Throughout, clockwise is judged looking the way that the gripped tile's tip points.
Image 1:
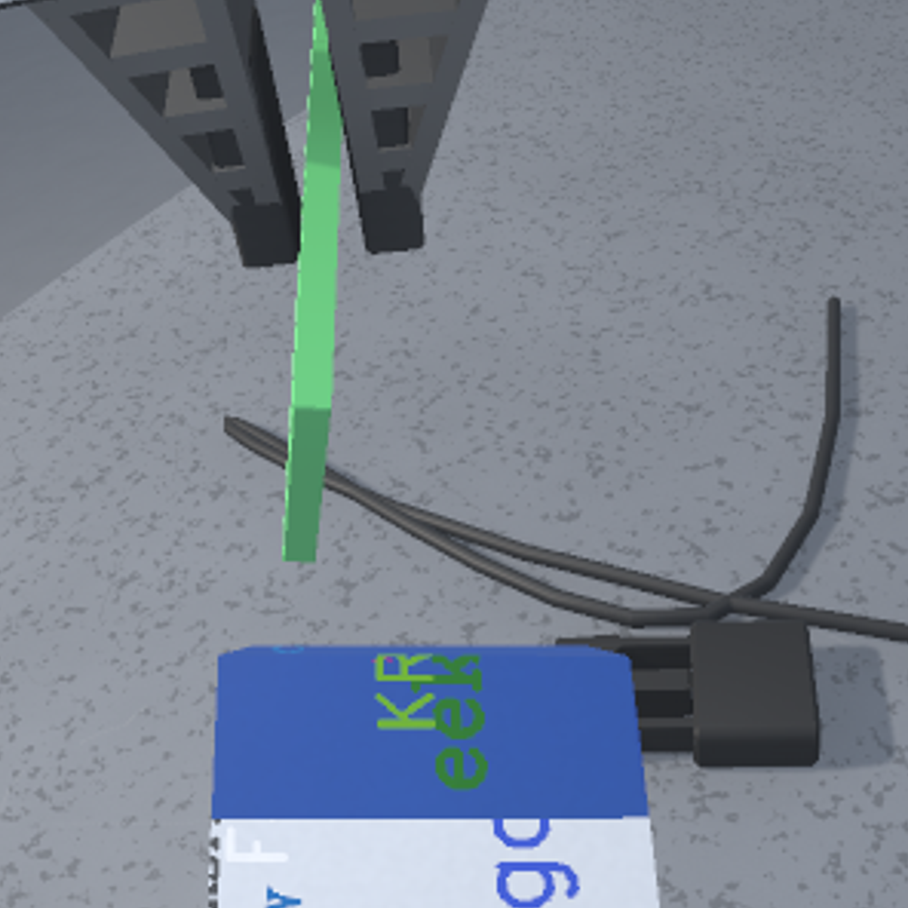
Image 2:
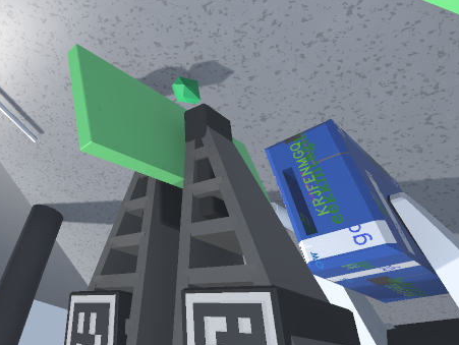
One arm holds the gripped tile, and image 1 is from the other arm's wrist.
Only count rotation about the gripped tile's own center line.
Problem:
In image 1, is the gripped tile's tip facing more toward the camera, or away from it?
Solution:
toward
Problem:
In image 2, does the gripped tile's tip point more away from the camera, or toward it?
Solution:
away
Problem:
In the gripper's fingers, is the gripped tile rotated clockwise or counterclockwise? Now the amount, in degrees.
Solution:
counterclockwise, 12 degrees
